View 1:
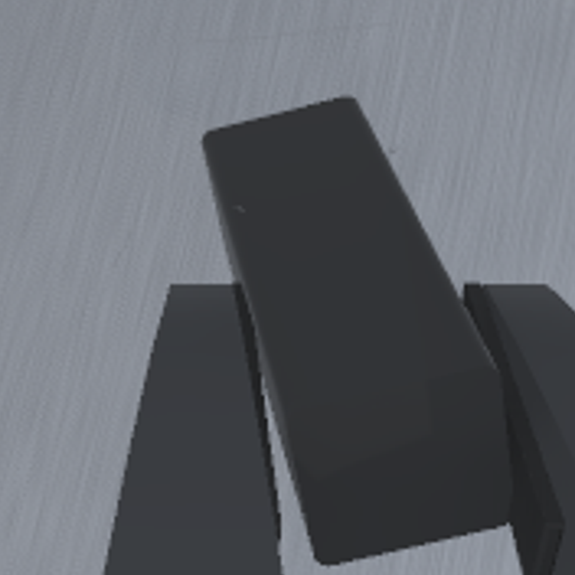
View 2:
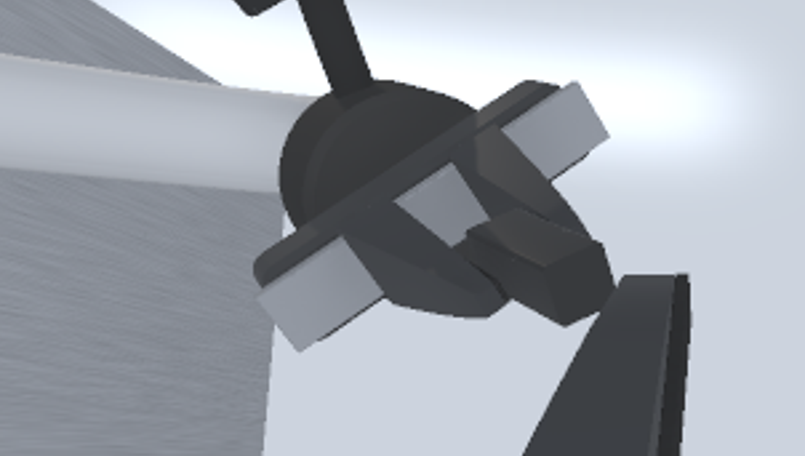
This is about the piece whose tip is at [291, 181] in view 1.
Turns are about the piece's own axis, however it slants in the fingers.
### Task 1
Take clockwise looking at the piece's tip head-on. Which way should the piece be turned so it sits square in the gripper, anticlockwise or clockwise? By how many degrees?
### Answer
Anticlockwise, 14 degrees
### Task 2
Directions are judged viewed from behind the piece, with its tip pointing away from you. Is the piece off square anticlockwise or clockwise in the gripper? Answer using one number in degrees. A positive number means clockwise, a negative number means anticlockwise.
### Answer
-14
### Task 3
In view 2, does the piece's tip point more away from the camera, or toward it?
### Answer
Toward
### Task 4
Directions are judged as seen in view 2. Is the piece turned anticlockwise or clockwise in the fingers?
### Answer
Clockwise
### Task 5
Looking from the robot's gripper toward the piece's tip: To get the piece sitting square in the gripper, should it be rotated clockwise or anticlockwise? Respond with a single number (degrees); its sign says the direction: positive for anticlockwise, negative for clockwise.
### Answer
-14
